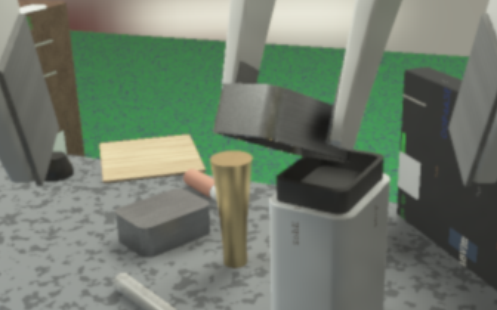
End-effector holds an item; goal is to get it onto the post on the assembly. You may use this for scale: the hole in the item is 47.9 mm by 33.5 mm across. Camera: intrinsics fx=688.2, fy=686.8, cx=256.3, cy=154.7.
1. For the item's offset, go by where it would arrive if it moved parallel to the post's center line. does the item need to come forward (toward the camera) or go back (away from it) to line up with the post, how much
back, 12.3 mm
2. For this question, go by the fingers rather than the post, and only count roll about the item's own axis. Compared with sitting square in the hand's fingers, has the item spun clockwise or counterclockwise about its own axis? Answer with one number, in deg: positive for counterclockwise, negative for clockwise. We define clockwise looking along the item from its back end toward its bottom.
-21
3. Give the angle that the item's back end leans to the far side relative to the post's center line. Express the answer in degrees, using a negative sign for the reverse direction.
25
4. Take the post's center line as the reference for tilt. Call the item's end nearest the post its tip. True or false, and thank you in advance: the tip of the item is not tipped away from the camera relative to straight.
True
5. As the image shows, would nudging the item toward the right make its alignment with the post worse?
No
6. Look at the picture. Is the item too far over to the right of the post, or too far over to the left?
left
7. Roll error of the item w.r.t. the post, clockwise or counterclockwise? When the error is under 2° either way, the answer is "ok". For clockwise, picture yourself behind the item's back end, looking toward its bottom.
clockwise
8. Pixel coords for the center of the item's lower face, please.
(281, 147)
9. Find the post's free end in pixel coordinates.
(331, 166)
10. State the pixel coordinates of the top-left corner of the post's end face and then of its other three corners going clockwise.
(271, 178), (320, 143), (387, 154), (345, 193)
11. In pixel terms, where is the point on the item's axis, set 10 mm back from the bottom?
(286, 123)
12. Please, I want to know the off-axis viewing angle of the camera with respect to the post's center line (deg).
68
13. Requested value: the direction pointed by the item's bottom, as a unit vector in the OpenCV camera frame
[-0.21, 0.98, -0.06]
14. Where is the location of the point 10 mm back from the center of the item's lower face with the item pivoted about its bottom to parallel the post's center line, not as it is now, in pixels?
(281, 124)
